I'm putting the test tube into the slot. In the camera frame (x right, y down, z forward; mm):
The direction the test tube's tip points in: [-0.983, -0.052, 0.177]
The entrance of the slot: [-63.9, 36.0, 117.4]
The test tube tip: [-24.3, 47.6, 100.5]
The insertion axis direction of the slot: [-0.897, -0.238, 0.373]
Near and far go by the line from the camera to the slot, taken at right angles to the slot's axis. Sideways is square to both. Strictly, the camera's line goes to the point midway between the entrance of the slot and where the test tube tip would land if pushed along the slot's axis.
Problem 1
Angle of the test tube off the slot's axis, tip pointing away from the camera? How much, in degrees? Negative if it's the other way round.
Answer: -4
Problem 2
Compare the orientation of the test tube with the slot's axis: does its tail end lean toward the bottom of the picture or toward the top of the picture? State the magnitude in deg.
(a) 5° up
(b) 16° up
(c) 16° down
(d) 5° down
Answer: b
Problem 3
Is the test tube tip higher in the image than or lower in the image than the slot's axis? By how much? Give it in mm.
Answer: 1.1 mm lower
